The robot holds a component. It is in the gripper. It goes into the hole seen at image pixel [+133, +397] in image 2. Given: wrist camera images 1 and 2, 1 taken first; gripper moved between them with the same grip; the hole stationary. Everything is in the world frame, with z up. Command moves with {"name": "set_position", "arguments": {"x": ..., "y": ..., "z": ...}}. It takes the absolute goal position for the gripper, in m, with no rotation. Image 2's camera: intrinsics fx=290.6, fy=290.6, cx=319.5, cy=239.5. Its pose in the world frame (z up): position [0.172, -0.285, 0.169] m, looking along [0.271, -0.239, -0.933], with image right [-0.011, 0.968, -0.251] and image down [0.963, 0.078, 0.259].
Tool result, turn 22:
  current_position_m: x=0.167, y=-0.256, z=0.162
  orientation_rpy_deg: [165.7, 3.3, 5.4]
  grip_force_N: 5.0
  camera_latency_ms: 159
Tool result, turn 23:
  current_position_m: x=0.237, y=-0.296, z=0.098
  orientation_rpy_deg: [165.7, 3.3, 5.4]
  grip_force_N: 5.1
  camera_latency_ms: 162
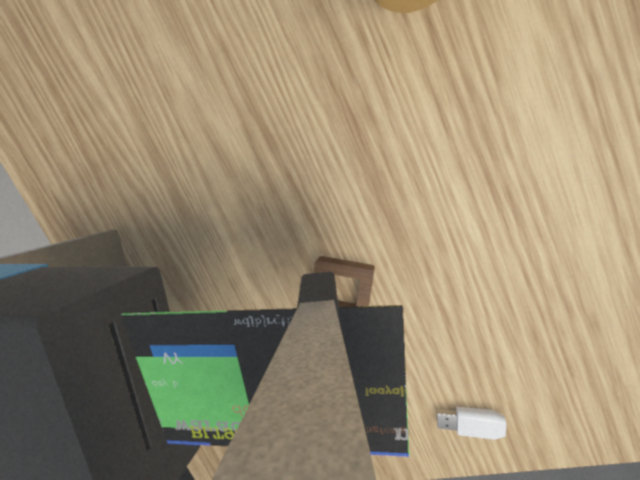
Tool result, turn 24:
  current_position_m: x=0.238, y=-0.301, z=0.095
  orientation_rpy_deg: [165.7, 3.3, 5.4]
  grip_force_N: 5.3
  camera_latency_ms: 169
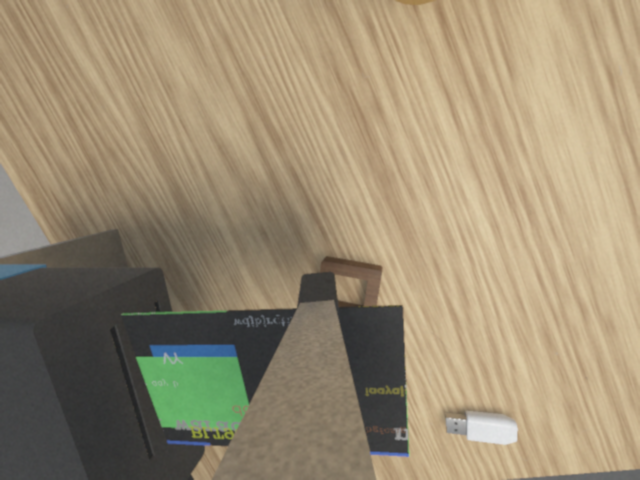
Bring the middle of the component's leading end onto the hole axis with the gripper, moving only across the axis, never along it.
{"name": "set_position", "arguments": {"x": 0.244, "y": -0.300, "z": 0.095}}

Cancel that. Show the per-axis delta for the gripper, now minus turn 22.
x=0.071, y=-0.045, z=-0.067
